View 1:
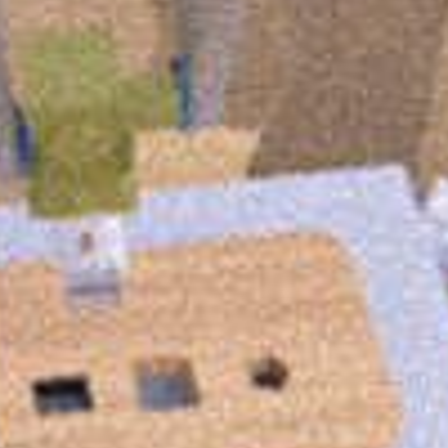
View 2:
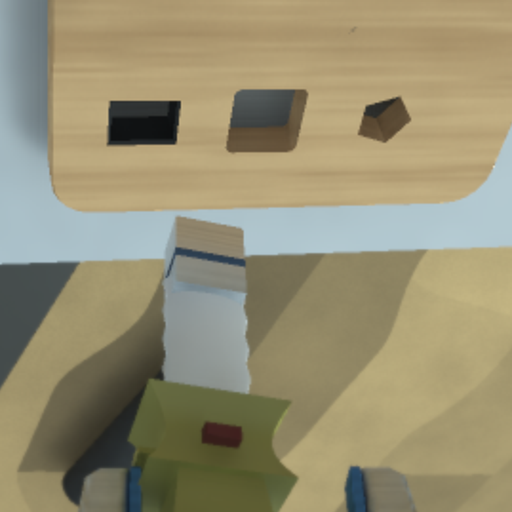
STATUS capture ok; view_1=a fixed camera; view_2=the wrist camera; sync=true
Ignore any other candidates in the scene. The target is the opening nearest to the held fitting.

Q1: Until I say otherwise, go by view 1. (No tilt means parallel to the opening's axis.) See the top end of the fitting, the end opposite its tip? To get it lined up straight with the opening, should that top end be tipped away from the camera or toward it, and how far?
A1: Away from the camera, 2 degrees.

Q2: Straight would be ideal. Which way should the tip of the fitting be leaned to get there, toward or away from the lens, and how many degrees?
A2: Toward the lens, 2°

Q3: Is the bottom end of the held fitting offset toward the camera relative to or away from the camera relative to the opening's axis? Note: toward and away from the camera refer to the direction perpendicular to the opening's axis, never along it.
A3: away

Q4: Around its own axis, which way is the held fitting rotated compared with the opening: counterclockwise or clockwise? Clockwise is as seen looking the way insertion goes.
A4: clockwise

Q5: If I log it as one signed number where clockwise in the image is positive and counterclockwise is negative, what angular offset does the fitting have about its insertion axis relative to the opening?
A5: 8°

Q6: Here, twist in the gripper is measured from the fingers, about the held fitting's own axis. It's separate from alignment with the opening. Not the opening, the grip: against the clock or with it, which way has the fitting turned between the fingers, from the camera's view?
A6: with

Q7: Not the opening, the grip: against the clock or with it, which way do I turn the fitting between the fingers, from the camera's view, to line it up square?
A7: against

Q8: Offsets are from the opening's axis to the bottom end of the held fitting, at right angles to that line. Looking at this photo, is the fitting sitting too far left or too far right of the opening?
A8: It's sitting too far right.

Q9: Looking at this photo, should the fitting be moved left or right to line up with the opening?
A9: It should be moved left.
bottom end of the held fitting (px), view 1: (95, 295)
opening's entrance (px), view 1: (62, 395)
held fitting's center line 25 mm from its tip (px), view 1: (86, 215)
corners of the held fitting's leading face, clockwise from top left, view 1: (68, 282), (120, 279), (122, 309), (70, 312)
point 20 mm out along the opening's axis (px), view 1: (69, 337)
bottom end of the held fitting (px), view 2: (203, 238)
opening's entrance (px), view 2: (143, 123)
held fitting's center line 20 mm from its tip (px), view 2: (206, 342)
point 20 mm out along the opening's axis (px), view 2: (161, 209)
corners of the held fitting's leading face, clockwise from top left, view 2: (177, 215), (240, 227), (228, 260), (166, 249)
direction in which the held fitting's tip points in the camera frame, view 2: [-0.01, -0.84, 0.55]
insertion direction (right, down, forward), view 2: [-0.15, -0.84, 0.52]
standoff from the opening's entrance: 29 mm
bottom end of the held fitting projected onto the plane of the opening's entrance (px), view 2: (173, 109)
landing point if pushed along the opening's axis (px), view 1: (83, 381)
